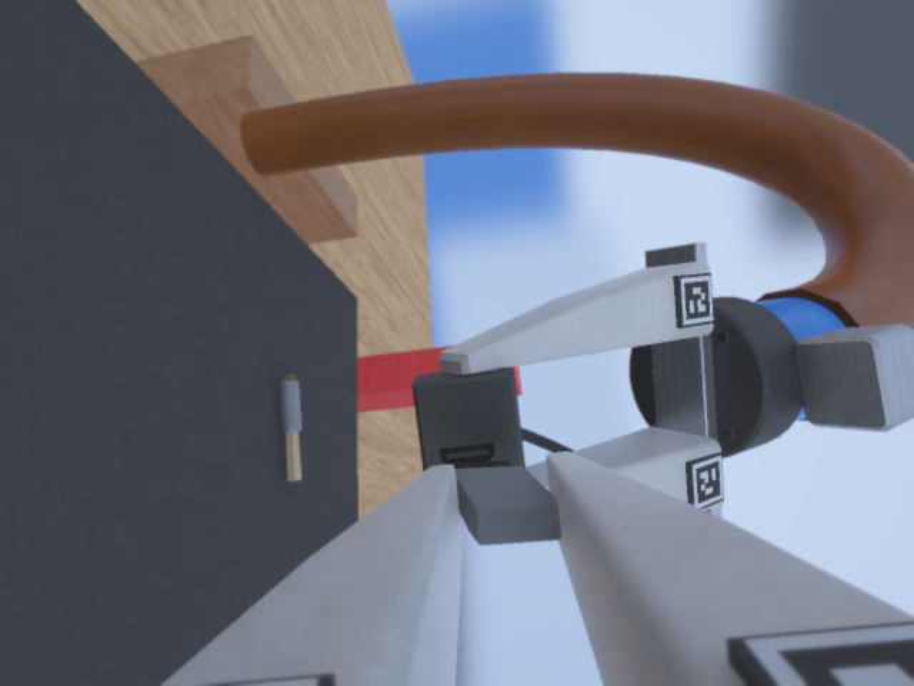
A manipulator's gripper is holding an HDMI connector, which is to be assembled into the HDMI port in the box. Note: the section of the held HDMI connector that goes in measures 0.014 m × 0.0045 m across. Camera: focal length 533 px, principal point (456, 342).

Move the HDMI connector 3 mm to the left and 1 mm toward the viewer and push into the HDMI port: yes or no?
No. Tilt the HDMI connector's rear end 13° to the left and 2° away from the viewer, pivoting on its leading end. Roll it 8° anticlockwise, as seen from its rear end. Then make that move, and guide it straight in.
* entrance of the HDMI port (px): (467, 455)
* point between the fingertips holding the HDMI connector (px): (503, 494)
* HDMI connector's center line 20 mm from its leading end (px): (500, 498)
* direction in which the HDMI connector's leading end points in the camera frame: [-0.18, -0.06, 0.98]
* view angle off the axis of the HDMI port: 18°
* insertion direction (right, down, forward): [0.04, -0.10, 0.99]
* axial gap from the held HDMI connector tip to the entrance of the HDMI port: 10 mm
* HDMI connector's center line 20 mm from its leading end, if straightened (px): (479, 501)
